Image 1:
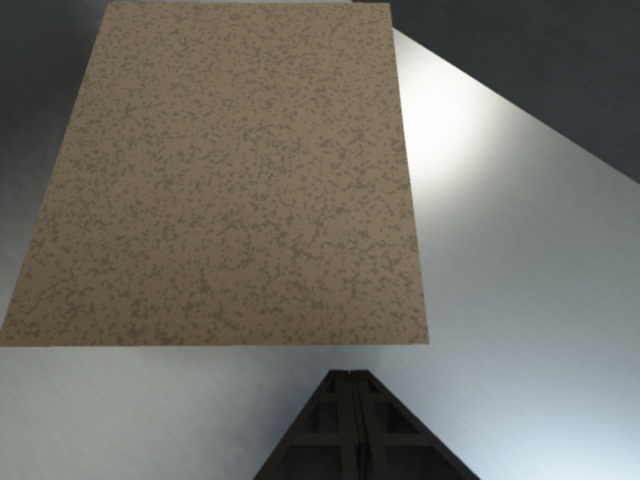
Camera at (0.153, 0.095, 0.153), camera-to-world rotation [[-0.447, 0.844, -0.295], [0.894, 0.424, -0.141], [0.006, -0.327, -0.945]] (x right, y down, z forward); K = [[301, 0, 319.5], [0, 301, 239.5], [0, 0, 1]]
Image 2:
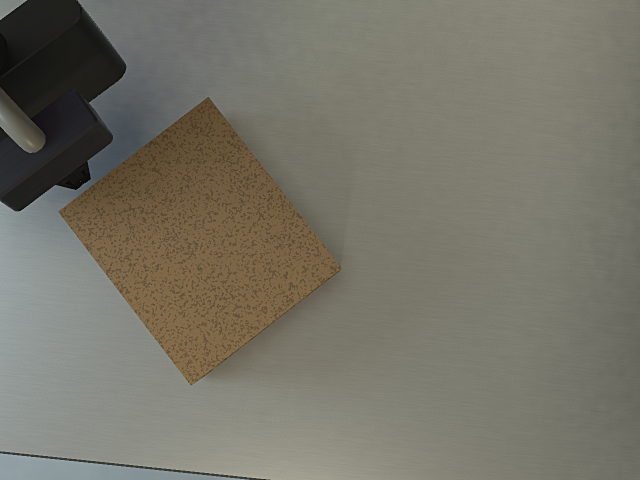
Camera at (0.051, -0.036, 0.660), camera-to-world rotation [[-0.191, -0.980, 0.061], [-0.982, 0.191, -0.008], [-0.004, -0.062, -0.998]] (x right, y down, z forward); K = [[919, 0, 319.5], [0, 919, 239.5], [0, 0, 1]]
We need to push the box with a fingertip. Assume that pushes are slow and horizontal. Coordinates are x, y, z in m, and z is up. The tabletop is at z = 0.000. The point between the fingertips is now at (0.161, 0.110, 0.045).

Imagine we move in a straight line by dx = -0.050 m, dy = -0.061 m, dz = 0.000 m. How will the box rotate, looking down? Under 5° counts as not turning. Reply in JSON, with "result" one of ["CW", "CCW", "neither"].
{"result": "neither"}

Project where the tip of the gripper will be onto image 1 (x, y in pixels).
(262, 190)

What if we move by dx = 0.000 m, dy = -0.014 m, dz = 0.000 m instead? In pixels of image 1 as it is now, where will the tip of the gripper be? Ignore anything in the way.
(309, 367)

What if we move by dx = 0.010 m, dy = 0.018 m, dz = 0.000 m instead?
(387, 450)

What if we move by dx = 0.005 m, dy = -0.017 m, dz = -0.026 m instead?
(298, 372)

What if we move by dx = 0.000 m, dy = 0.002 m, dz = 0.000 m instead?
(353, 391)

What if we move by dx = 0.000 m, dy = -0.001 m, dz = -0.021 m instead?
(340, 379)
